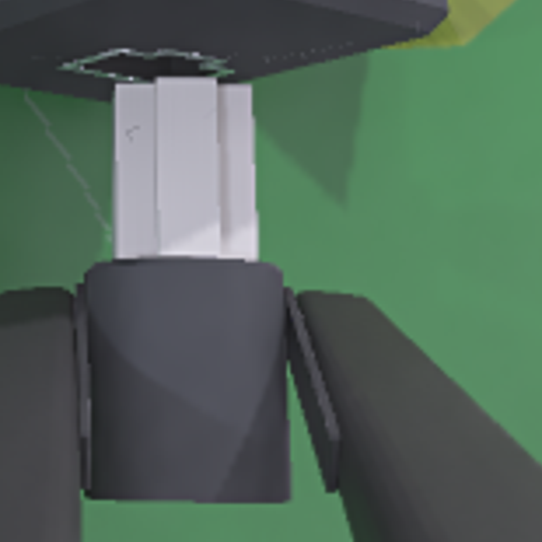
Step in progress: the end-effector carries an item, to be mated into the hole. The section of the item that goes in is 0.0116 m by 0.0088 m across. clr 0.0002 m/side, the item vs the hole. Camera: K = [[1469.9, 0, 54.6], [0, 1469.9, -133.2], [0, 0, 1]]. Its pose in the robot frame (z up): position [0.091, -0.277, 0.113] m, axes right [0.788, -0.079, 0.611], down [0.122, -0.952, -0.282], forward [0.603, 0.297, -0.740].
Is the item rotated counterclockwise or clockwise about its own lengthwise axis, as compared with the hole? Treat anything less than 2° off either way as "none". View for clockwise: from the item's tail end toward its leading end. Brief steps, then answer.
Across its leading end, its midline runs from (114, 89) to (246, 91)
Matched to the hole, that would run from (129, 80) to (228, 99)
So it's rolled about 37° counterclockwise
Answer: counterclockwise
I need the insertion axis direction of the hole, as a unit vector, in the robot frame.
[0.10, 0.99, 0.00]
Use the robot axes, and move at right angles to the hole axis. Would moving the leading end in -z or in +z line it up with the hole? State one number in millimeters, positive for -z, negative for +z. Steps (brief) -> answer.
Move right ≈ -2.8 mm, along [0.74, -0.08, 0.67]
Move away from the camera ≈ 0.7 mm, along [0.66, -0.07, -0.74]
z: -2.8 × 0.67 + 0.7 × -0.74 = -2.4 mm
Answer: 2.4
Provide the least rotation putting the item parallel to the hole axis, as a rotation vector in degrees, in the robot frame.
[0, 0, 1]
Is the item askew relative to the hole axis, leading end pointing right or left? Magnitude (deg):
right, 1°
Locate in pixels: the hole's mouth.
(148, 69)
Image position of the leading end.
(180, 90)
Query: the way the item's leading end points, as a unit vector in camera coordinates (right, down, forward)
[0.01, -0.93, 0.36]
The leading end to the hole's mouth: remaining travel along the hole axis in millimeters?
2.1 mm
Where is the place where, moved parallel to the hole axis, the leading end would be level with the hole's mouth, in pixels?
(179, 66)
